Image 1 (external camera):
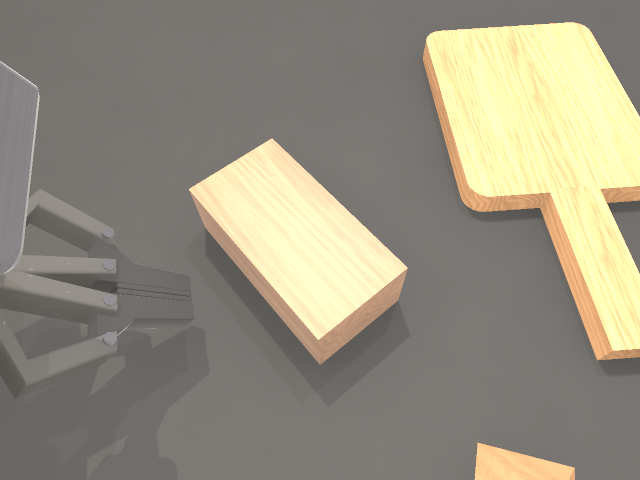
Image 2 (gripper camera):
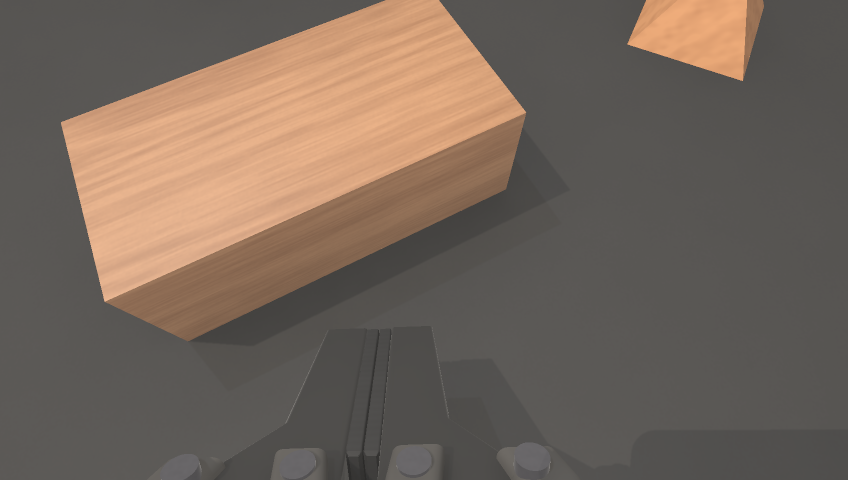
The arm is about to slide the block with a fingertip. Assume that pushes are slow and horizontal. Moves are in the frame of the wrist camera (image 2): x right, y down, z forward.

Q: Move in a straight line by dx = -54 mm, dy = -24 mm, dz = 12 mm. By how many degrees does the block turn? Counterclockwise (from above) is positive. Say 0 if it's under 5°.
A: -21
